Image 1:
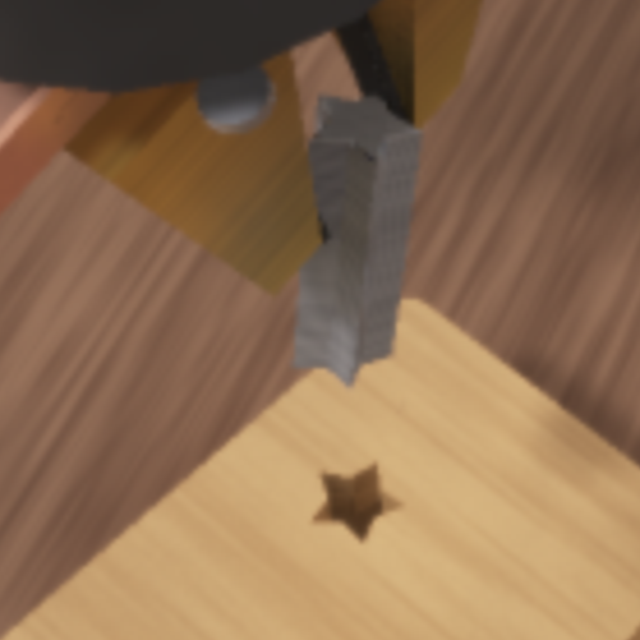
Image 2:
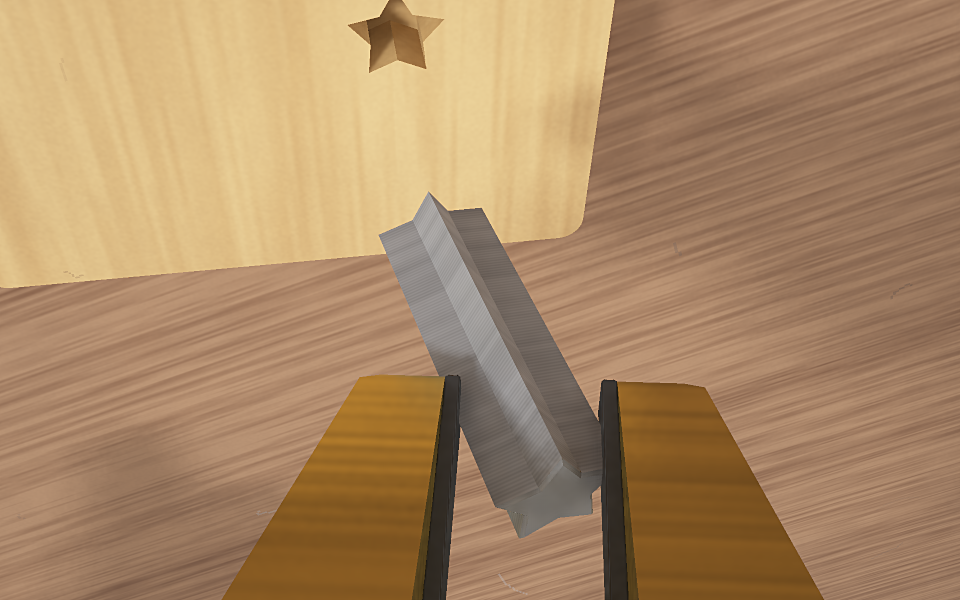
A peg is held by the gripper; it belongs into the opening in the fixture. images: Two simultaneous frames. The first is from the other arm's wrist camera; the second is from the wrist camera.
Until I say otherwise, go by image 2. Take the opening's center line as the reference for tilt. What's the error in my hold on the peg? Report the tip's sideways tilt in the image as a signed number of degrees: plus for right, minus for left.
-11°

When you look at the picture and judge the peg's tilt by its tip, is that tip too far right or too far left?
The tip is too far left.

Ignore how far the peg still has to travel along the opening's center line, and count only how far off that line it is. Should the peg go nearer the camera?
Yes

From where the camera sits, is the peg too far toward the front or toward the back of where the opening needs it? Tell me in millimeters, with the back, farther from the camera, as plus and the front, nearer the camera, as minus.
+1.1 mm

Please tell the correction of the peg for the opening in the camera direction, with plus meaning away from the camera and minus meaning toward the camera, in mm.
-1.1 mm

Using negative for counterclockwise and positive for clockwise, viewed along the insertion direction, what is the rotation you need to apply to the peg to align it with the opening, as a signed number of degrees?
+3°

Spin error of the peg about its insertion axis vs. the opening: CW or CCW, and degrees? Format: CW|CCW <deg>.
CCW 3

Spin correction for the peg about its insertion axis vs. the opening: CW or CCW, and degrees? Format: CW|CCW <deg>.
CW 3

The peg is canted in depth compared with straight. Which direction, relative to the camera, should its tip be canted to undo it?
Away from the camera
